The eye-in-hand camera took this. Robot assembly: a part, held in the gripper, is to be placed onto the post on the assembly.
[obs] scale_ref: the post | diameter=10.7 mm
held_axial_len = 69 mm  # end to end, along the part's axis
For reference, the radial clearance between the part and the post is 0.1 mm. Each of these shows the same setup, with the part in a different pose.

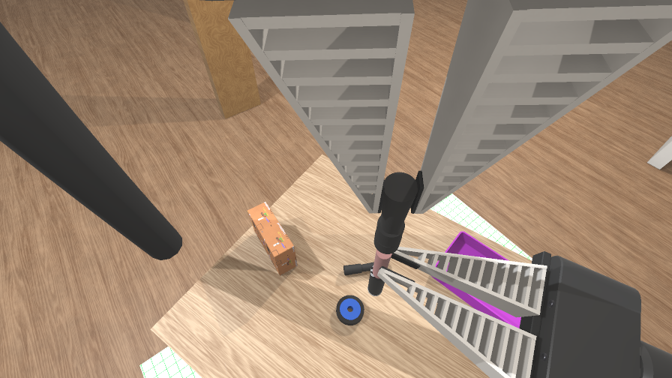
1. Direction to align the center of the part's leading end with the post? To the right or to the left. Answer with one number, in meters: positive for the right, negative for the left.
0.0000
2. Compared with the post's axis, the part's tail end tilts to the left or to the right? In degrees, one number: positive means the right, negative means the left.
0.0
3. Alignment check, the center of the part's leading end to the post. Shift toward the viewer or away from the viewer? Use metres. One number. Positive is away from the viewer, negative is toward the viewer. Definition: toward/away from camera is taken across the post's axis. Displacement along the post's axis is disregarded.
0.0000
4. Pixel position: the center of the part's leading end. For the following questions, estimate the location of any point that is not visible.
(386, 242)
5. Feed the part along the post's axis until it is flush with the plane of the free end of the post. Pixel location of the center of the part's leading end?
(384, 251)

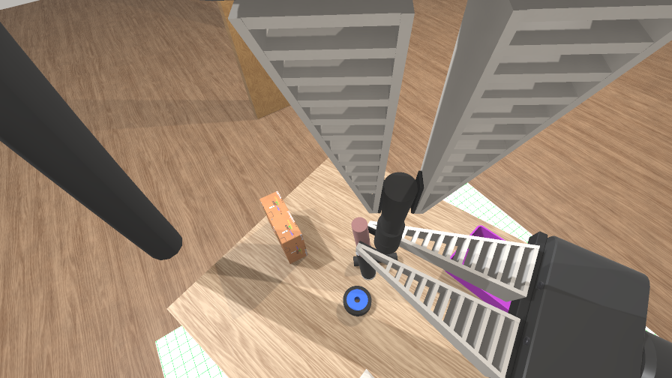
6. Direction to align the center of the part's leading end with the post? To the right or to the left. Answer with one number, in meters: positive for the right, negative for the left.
-0.0160
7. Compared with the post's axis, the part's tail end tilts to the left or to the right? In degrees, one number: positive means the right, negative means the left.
5.2
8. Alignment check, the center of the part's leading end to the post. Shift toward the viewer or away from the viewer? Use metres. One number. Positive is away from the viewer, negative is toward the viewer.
0.0142
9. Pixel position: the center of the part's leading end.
(386, 242)
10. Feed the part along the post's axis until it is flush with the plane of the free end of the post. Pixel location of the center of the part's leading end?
(386, 242)

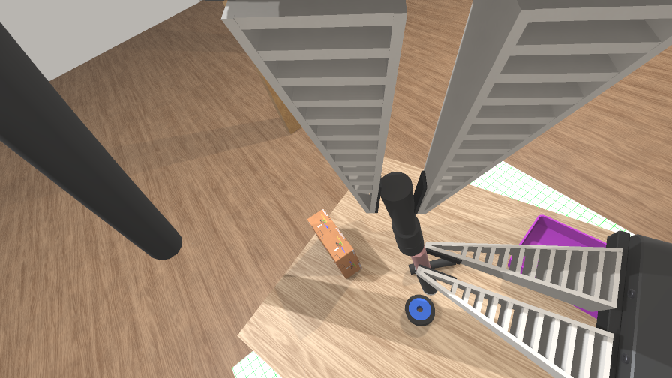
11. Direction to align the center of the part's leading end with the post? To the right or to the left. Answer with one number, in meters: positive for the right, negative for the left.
0.0023
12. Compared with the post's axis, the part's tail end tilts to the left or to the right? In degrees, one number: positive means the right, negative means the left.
1.9
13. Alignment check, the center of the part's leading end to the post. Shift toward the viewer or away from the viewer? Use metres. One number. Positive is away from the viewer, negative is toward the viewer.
-0.0005
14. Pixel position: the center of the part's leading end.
(410, 243)
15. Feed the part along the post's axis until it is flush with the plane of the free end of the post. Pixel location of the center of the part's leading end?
(412, 249)

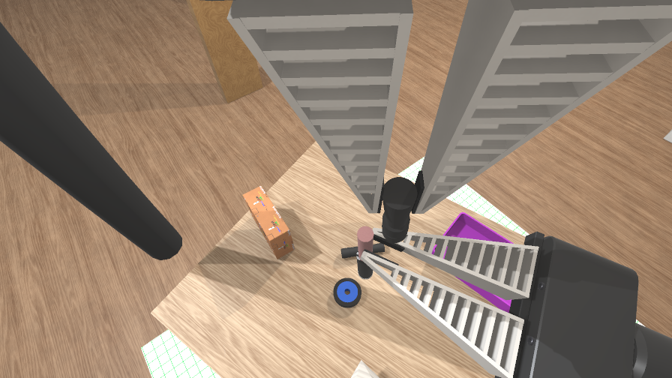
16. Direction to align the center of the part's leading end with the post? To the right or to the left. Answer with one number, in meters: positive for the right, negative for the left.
-0.0180
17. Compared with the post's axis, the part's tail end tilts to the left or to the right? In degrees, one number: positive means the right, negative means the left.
-2.4
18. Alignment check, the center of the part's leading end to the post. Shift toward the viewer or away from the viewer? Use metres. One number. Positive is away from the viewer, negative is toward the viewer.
-0.0040
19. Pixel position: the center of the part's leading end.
(394, 230)
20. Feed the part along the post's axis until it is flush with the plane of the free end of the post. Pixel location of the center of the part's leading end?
(394, 232)
